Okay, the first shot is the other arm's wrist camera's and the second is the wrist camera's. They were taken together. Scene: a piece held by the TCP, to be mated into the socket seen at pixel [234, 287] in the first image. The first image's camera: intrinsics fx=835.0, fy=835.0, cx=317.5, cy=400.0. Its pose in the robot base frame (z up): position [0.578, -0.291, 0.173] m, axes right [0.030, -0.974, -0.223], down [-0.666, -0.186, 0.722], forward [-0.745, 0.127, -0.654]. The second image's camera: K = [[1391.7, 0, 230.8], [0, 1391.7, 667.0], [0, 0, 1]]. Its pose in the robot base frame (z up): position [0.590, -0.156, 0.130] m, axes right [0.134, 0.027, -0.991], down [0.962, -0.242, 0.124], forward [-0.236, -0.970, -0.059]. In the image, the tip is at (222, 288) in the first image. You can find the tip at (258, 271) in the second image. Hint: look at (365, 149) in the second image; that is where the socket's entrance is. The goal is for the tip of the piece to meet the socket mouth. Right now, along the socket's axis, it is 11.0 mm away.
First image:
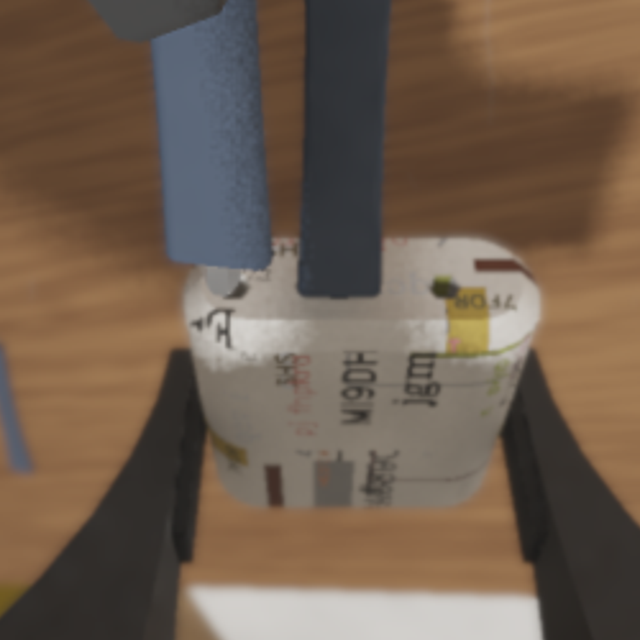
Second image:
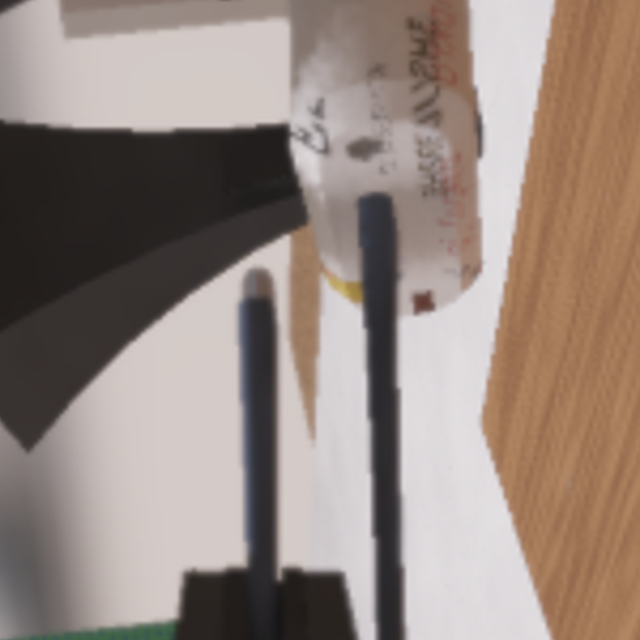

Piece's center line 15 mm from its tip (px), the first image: (213, 159)
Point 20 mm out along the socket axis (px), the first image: (215, 138)
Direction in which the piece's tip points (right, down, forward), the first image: [-0.05, 0.56, 0.83]
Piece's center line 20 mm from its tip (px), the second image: (261, 481)
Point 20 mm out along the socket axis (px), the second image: (371, 350)
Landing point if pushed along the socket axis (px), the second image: (257, 165)
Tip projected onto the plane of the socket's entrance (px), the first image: (232, 359)

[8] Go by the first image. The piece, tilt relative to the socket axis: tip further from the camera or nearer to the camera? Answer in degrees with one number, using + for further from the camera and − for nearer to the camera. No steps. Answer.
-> +1

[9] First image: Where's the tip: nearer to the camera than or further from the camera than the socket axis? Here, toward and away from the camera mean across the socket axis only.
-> Nearer

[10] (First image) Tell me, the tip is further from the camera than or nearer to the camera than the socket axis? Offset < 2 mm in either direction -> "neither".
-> Nearer

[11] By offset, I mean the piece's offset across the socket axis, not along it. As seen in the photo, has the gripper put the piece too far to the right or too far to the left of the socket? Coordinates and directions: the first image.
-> It has put it too far to the left.

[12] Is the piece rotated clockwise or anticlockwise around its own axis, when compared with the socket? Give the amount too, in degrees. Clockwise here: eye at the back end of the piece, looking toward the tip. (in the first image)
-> Clockwise, 6°

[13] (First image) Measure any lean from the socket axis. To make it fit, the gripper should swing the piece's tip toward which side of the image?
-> Right

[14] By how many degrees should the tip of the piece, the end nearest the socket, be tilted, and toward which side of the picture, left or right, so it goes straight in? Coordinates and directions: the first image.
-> 3° to the right
